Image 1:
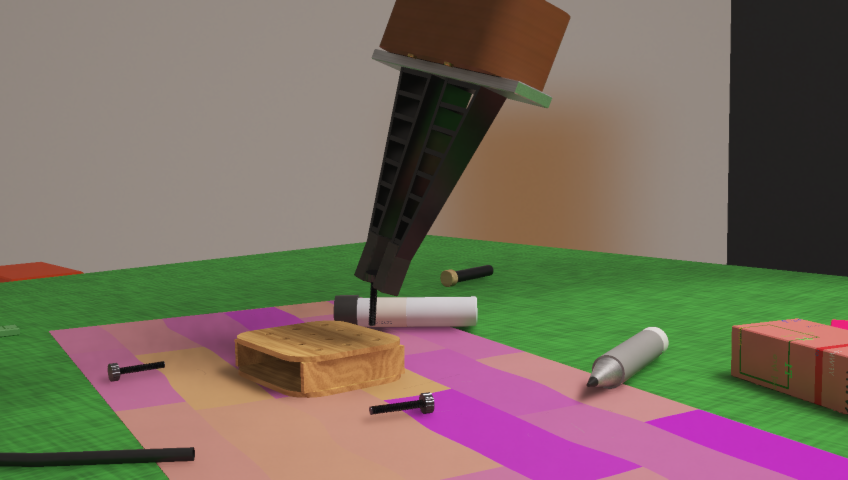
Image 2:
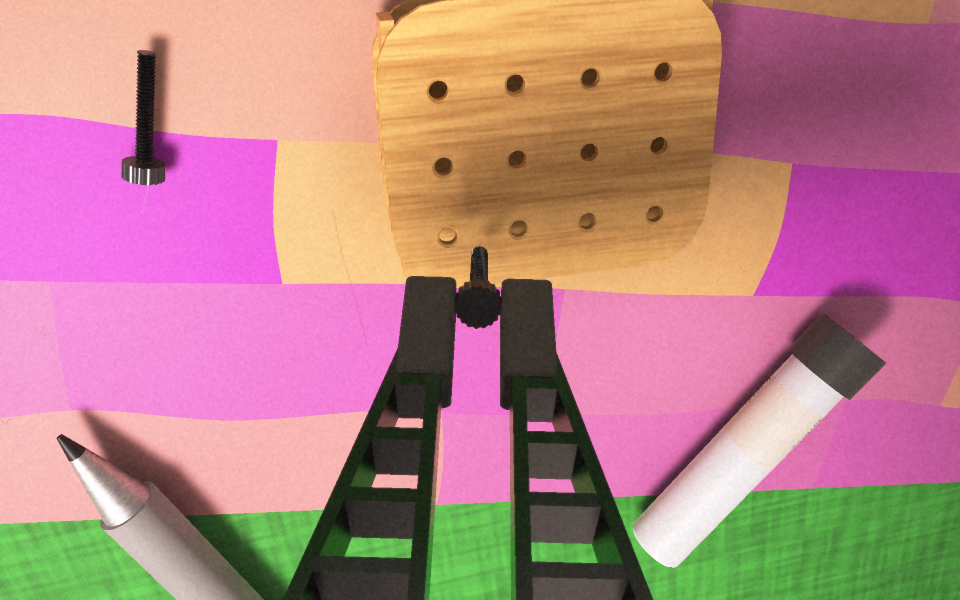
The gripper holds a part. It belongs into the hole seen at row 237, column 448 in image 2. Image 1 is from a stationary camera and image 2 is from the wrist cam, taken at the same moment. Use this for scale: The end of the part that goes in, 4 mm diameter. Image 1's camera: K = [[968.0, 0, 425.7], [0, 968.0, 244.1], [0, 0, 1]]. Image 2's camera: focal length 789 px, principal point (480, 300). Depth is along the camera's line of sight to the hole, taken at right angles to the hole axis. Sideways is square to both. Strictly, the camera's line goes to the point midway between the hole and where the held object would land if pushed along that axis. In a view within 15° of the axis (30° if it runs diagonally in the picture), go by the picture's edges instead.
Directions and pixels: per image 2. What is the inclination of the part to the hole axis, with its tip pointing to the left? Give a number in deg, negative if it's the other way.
-10
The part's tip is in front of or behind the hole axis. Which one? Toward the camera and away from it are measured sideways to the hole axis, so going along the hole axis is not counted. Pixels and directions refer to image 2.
behind
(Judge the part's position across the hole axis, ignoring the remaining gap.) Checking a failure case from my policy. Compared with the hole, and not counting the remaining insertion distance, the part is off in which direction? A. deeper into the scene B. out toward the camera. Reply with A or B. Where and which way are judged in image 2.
A
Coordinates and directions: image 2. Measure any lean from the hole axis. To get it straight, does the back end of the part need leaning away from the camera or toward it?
Away from the camera
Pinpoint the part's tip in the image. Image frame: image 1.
(371, 324)
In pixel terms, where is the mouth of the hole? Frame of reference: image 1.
(375, 339)
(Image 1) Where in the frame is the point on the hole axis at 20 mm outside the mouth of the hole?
(374, 302)
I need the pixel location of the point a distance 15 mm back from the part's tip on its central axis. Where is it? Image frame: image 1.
(373, 298)
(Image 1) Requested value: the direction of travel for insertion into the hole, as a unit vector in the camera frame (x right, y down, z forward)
[0.02, 0.99, 0.11]
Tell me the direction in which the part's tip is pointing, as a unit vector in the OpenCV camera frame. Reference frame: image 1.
[-0.07, 0.96, 0.28]
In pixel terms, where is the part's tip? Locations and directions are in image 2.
(479, 253)
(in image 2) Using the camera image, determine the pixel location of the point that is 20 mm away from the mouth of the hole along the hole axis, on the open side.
(461, 271)
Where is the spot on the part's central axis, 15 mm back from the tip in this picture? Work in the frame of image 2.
(478, 279)
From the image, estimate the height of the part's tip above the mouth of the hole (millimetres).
6.6
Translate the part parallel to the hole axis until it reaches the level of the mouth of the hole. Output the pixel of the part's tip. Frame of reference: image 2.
(474, 242)
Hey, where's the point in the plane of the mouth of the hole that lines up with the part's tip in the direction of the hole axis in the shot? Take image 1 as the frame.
(372, 337)
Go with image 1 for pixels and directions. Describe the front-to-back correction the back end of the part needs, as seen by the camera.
Leaning away from the camera
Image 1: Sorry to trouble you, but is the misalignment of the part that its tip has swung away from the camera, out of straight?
Yes
